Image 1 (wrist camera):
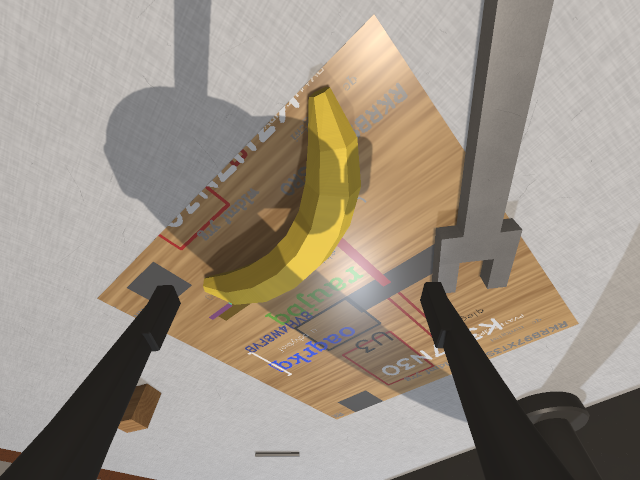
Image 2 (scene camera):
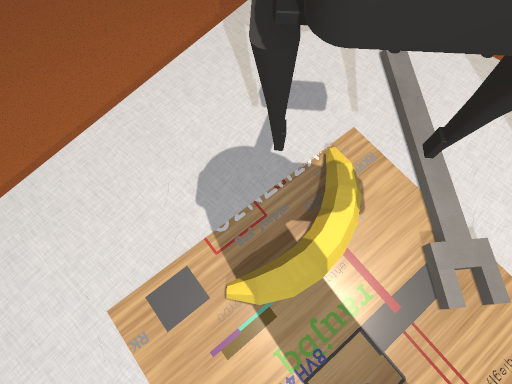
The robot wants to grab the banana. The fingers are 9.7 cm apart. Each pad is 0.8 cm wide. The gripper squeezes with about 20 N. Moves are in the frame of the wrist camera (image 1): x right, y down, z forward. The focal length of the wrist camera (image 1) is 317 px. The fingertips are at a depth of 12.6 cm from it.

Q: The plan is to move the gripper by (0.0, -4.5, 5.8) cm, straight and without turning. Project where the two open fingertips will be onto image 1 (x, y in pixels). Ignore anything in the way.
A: (222, 200) and (389, 197)

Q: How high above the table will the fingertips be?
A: 2.9 cm

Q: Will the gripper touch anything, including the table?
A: No

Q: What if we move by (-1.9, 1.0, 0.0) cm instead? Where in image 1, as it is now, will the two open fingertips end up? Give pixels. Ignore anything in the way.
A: (131, 318) and (374, 316)

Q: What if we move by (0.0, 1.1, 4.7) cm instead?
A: (216, 298) and (394, 296)
